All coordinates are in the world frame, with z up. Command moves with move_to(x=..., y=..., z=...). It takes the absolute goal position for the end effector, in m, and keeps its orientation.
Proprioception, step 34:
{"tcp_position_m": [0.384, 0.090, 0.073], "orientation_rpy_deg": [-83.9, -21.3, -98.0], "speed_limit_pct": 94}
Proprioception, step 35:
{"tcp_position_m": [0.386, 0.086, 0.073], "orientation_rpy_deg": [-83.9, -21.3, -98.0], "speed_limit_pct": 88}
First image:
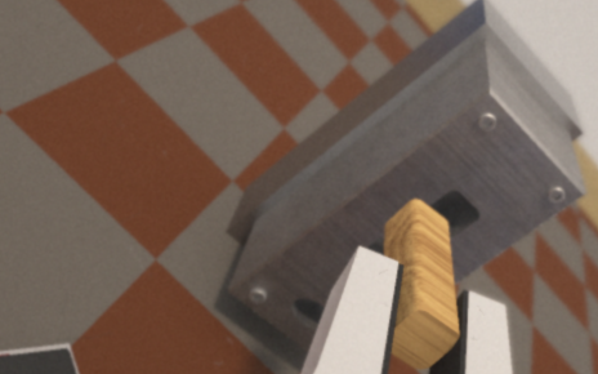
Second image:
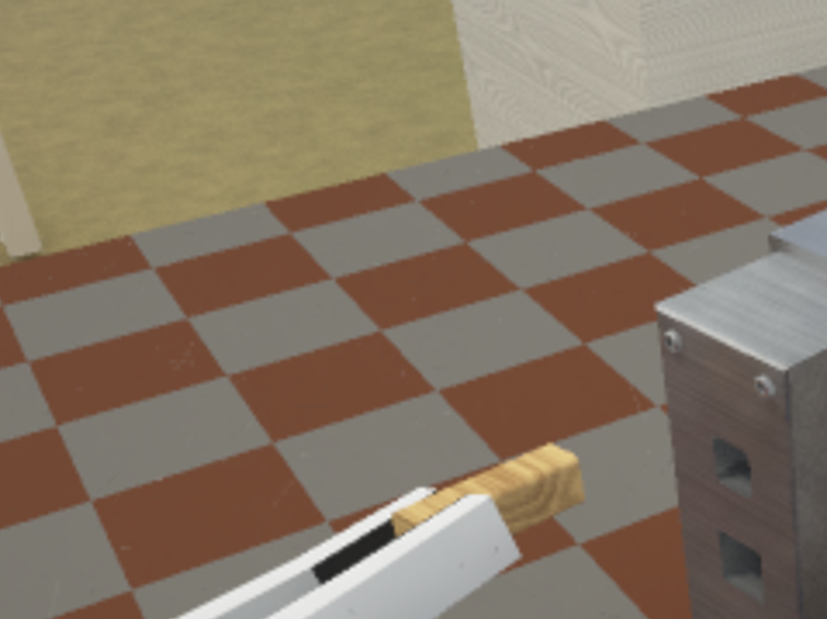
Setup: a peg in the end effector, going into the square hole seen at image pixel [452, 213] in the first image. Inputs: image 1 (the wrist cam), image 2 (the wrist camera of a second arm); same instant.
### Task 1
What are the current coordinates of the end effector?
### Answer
[0.386, 0.086, 0.073]

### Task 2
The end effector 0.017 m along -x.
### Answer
move_to(x=0.369, y=0.086, z=0.073)
